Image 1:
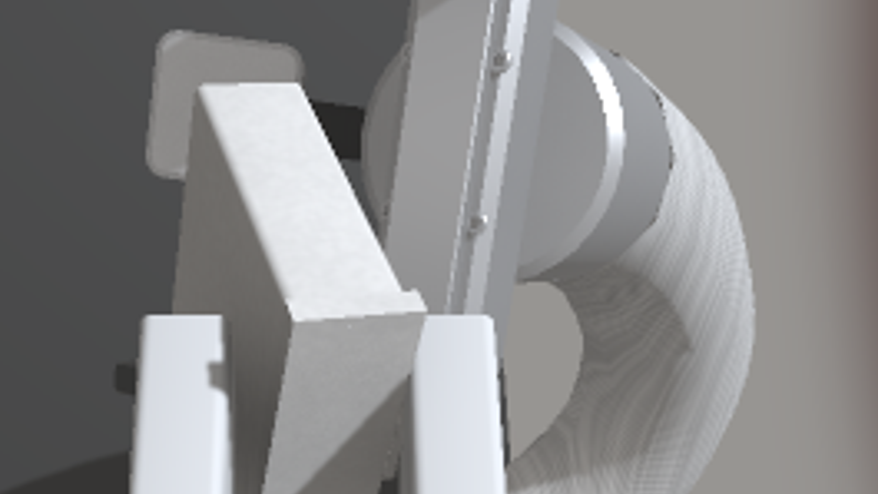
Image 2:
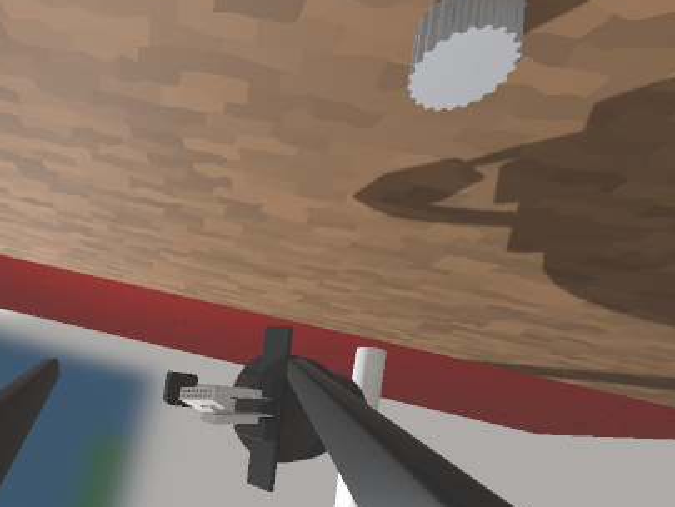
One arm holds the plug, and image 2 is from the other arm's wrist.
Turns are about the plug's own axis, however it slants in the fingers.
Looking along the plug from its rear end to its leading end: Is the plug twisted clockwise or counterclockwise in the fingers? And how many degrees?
Clockwise, 9°
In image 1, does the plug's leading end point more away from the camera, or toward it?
Away
